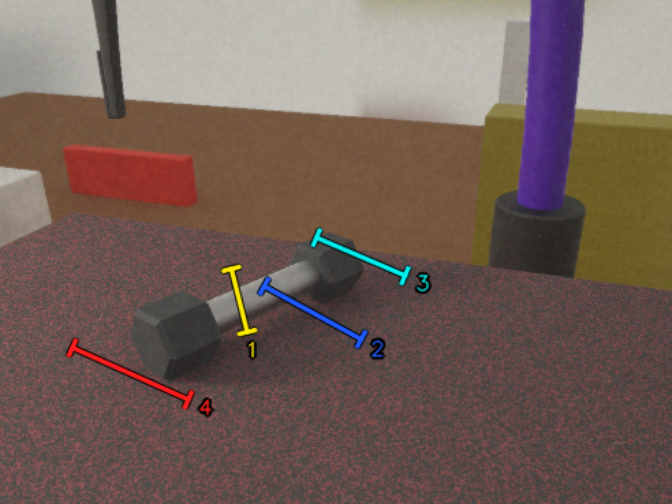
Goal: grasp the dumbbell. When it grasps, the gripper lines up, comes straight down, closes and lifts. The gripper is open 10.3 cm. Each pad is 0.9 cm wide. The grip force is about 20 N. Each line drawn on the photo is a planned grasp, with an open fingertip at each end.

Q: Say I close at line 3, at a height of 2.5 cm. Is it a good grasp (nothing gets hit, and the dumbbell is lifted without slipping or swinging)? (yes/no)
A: no
